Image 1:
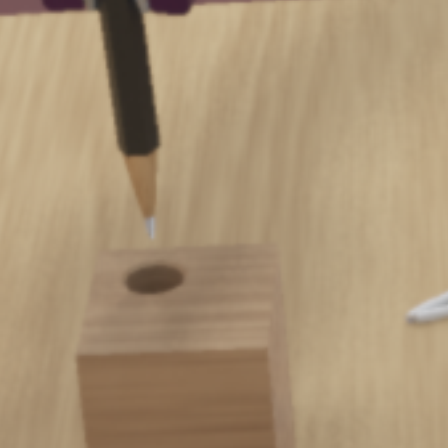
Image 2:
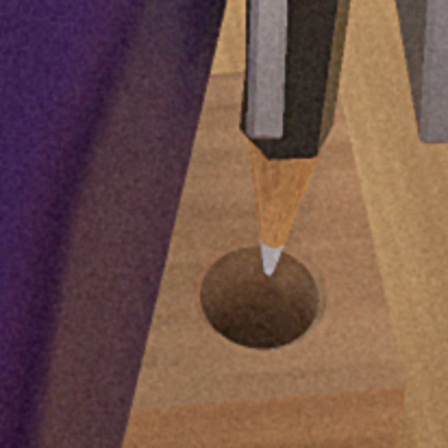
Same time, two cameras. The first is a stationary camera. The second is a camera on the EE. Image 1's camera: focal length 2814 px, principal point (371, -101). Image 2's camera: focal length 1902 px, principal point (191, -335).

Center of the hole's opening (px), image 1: (154, 277)
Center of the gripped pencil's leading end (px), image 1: (151, 237)
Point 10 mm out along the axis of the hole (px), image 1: (149, 235)
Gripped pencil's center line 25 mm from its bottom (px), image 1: (137, 133)
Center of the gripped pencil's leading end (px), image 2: (268, 270)
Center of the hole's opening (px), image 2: (260, 291)
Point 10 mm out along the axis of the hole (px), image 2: (265, 232)
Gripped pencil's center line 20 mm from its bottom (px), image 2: (284, 138)
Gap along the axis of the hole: 8 mm
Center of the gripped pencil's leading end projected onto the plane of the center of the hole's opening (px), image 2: (264, 316)
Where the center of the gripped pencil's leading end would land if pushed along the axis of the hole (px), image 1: (155, 269)
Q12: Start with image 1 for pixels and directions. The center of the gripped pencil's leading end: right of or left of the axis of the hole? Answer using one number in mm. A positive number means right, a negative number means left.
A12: 0
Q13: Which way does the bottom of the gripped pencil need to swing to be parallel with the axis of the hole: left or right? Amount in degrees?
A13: 2 degrees left
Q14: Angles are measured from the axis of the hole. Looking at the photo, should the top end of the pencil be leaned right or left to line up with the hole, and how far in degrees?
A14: Right, 2°
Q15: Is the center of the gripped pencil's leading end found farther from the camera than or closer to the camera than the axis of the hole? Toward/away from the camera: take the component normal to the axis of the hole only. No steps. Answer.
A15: Farther
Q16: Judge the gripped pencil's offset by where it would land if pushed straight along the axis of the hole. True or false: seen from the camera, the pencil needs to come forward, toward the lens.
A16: True
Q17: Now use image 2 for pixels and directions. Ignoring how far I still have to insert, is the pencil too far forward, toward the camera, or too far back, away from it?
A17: It's too far forward.
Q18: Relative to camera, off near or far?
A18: Near
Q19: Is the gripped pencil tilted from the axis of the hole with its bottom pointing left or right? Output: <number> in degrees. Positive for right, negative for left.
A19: -1
